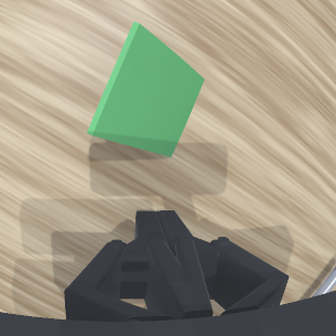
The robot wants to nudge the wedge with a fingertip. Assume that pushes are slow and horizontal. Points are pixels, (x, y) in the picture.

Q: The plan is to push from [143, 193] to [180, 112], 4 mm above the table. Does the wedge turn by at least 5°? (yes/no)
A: yes

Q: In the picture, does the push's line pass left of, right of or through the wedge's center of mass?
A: Right of it

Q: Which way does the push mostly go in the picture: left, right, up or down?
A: up
